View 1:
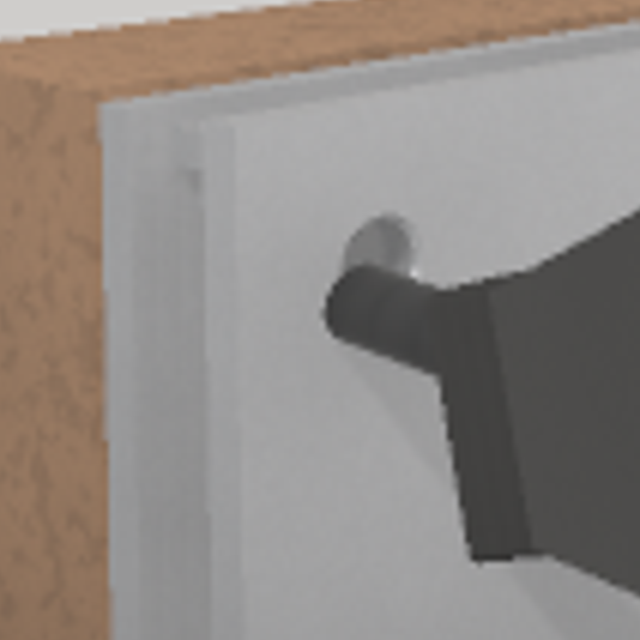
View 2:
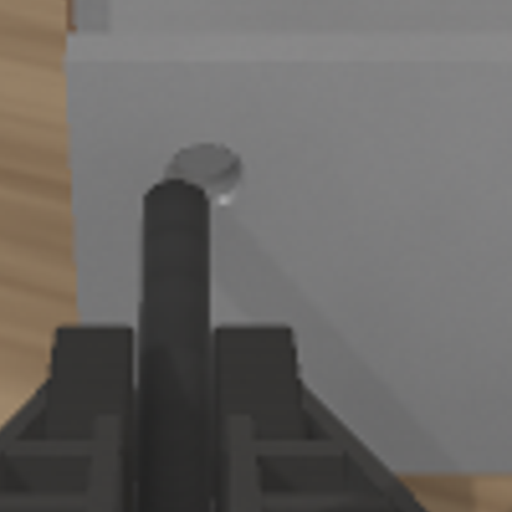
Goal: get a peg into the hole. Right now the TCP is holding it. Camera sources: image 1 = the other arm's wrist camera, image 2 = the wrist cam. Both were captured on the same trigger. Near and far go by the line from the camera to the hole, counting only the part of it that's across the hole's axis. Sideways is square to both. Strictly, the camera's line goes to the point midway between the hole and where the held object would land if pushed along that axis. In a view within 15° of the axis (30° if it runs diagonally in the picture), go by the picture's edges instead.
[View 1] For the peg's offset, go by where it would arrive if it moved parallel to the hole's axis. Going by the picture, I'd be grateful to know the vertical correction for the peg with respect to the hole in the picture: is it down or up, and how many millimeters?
Up, 3.2 mm
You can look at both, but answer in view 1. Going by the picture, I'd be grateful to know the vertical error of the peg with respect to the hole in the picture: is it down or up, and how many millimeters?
Down, 3.2 mm
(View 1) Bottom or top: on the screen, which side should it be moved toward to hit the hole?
top
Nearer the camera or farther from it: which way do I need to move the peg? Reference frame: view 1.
Farther from it.
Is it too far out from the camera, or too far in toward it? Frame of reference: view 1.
Too far in toward the camera, 1.6 mm.
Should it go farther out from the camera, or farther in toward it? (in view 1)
Farther out from the camera, 1.6 mm.
